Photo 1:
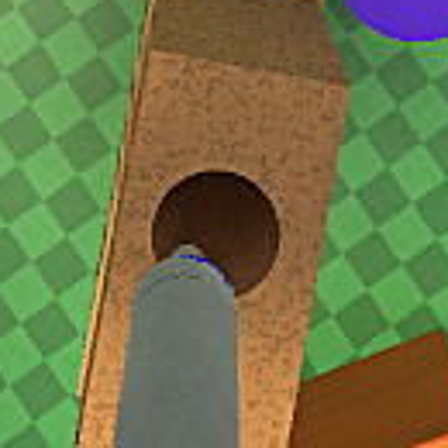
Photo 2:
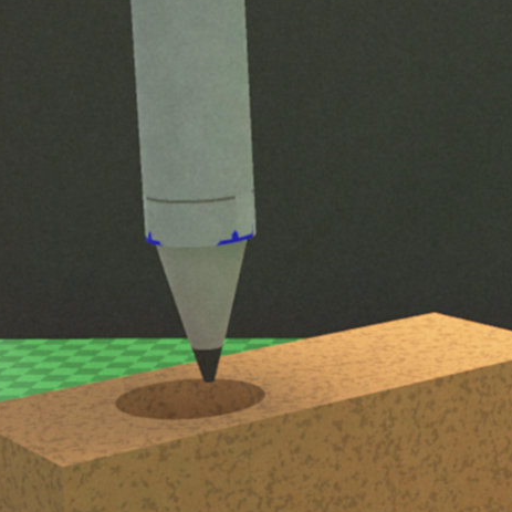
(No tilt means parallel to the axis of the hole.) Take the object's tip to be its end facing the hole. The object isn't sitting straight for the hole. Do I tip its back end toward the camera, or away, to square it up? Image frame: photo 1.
Away
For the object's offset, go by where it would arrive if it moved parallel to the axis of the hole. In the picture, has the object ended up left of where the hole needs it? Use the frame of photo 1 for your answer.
Yes
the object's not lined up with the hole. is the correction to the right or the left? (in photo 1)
to the right
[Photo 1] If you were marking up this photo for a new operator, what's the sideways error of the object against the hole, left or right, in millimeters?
Left, 4 mm
